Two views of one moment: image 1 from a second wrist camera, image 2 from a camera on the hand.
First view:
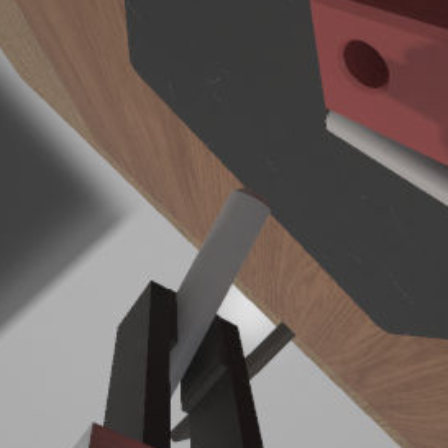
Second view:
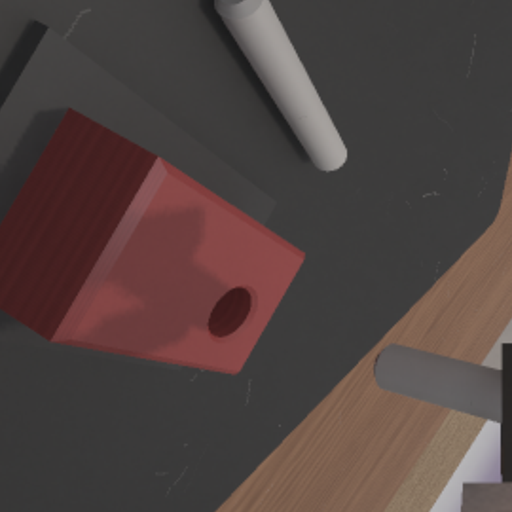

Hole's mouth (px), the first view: (362, 67)
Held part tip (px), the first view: (254, 195)
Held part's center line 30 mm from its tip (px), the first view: (200, 295)
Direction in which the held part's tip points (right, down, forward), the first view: [0.48, -0.88, 0.05]
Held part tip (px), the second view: (382, 364)
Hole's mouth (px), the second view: (233, 314)
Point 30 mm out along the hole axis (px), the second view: (326, 370)
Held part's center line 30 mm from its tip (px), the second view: (491, 394)
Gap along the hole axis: 42 mm
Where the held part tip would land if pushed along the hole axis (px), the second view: (249, 286)
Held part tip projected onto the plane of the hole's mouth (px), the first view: (365, 92)

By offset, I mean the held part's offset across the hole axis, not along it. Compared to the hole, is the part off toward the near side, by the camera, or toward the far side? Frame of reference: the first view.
Toward the far side, 6 mm.

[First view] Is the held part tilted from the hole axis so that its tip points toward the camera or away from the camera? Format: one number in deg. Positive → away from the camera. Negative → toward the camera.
-3

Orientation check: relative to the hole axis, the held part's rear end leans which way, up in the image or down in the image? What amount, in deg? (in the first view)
Down, 19 degrees

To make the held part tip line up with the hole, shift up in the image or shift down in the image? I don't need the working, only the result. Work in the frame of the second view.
Down

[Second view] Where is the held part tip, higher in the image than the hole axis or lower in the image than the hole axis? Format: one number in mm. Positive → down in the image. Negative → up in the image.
-8
